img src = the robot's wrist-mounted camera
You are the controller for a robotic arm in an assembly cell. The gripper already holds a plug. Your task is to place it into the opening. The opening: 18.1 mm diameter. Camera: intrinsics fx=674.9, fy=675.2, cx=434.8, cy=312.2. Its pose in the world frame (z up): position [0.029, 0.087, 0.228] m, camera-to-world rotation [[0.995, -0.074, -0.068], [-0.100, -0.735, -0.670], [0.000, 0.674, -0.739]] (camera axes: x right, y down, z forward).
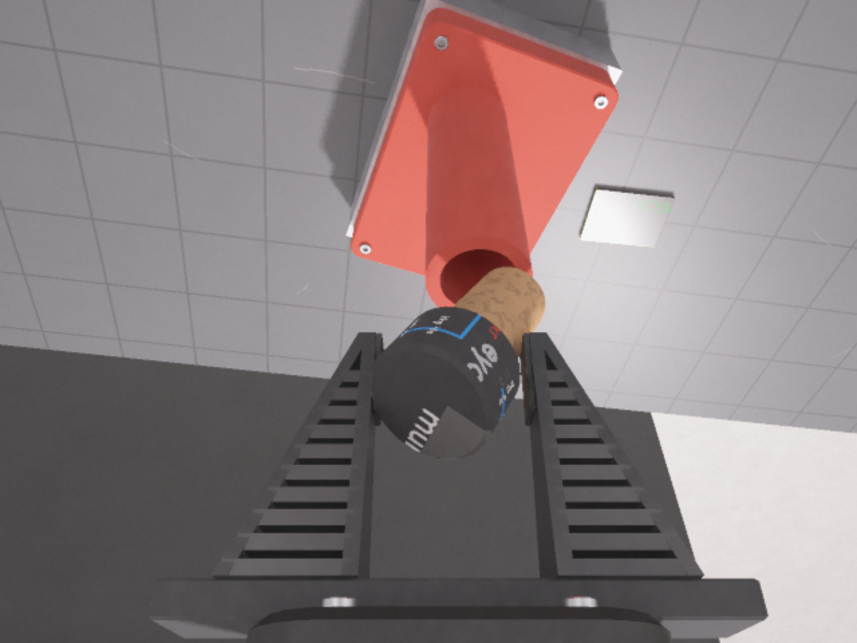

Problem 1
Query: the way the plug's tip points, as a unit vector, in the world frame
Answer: [0.41, -0.24, -0.88]

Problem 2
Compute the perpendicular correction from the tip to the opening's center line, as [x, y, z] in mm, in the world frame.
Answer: [-7.1, 3.0, 0.0]

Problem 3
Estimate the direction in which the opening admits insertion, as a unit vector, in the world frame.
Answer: [0.00, 0.00, -1.00]

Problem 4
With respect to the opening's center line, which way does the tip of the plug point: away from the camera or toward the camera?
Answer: Away

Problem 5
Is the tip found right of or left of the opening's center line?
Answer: Right

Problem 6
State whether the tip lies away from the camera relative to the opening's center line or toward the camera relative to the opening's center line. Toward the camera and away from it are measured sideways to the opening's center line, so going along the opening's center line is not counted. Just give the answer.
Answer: Away

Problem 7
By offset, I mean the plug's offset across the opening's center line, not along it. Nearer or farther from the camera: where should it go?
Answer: nearer

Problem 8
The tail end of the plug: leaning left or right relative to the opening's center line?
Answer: Left

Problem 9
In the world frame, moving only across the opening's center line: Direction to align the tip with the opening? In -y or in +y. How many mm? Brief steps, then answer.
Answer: Move right ≈ -7.0 mm, along [1.00, 0.03, 0.00]
Move away from the camera ≈ -3.3 mm, along [0.03, -1.00, 0.00]
y: -7.0 × 0.03 + -3.3 × -1.0 = 3.1 mm
So: 3.1 mm +y

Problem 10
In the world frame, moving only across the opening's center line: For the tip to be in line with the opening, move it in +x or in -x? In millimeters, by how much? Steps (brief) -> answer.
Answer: Move right ≈ -7.0 mm, along [1.00, 0.03, 0.00]
Move away from the camera ≈ -3.3 mm, along [0.03, -1.00, 0.00]
x: -7.0 × 1.0 + -3.3 × 0.03 = -7.1 mm
So: 7.1 mm -x

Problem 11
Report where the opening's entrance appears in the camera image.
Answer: (478, 280)

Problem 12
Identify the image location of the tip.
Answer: (511, 299)

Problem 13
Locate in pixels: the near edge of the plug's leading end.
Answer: (512, 267)

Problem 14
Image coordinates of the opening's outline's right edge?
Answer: (518, 276)

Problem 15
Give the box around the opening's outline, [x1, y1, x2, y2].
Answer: [439, 249, 518, 309]

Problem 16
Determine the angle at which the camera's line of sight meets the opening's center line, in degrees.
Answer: 40

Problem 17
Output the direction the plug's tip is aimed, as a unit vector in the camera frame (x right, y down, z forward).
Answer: [0.43, -0.44, 0.79]

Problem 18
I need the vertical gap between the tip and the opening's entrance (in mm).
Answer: 4.0

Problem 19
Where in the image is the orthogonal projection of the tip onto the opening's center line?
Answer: (479, 291)

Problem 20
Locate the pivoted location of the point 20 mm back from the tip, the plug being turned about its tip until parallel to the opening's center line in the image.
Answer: (519, 363)

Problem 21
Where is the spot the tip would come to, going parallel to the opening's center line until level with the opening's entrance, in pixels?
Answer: (510, 288)
